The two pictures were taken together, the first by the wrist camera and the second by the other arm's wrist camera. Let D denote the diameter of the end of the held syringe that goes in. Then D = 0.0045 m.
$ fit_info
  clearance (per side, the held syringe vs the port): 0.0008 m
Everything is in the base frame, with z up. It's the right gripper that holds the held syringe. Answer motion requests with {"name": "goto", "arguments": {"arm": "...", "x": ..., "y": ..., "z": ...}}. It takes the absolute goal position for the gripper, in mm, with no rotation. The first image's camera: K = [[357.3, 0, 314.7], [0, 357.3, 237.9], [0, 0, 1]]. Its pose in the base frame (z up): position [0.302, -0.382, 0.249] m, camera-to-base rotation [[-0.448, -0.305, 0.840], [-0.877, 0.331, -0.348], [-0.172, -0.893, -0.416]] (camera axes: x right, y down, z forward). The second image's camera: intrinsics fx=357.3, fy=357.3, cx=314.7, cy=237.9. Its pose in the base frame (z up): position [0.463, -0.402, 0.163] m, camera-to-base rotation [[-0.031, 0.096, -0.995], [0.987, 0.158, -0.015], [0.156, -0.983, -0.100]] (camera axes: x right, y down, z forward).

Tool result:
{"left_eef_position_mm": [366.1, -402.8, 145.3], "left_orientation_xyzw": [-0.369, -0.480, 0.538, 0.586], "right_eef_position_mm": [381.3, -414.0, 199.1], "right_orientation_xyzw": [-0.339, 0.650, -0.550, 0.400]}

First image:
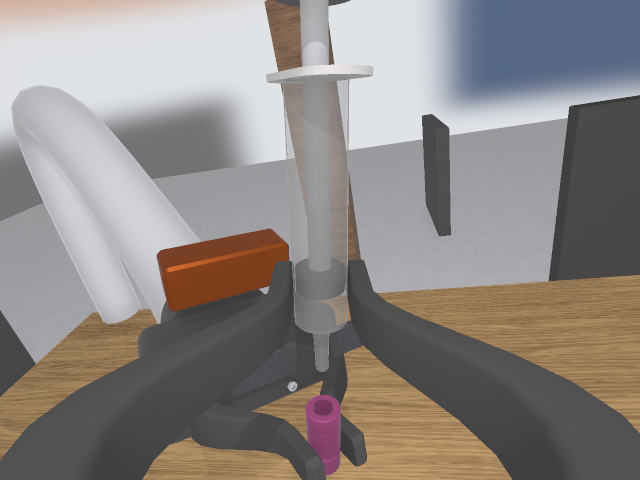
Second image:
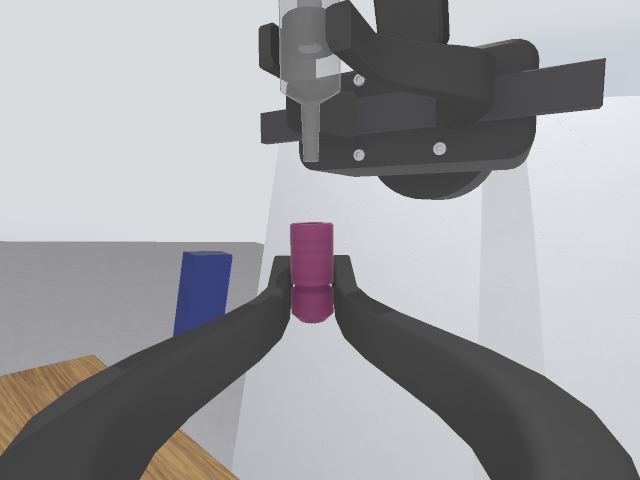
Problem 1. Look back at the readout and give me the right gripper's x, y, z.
[381.3, -414.0, 199.1]
